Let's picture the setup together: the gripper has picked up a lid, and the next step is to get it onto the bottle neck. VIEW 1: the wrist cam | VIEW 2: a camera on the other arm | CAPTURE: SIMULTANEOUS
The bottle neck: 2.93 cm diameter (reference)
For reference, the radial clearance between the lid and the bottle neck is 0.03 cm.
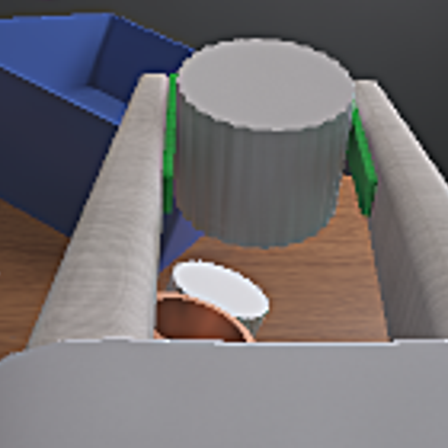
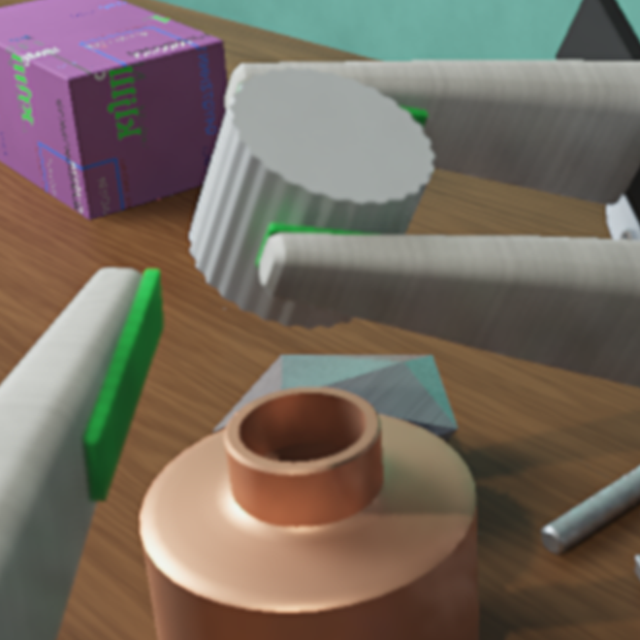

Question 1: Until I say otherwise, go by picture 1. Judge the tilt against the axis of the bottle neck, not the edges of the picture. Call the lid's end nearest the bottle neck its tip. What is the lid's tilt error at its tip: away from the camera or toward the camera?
The tip is off by 21.6° away from the camera.
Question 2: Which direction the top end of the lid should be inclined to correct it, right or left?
It should be inclined to the right.
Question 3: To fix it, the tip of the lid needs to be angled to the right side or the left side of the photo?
It needs to be angled to the left side.
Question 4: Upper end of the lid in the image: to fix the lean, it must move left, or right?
right
